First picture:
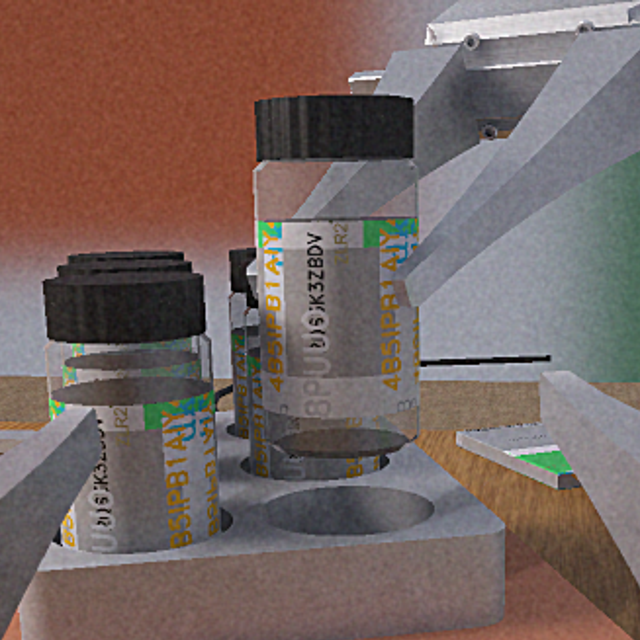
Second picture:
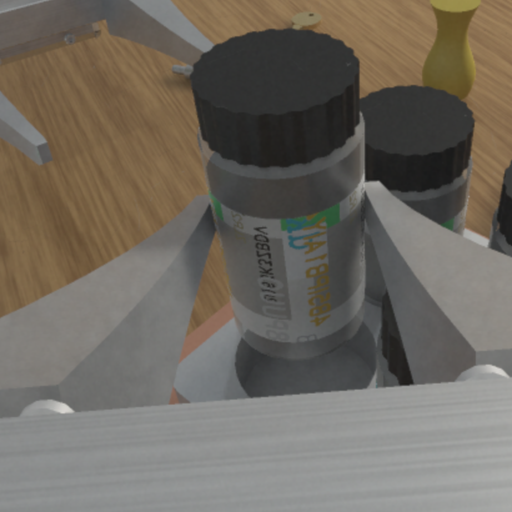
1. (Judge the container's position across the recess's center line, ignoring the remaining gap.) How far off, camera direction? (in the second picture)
2.3 mm too far from the camera.
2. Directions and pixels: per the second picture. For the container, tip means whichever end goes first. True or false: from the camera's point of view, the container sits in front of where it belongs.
False
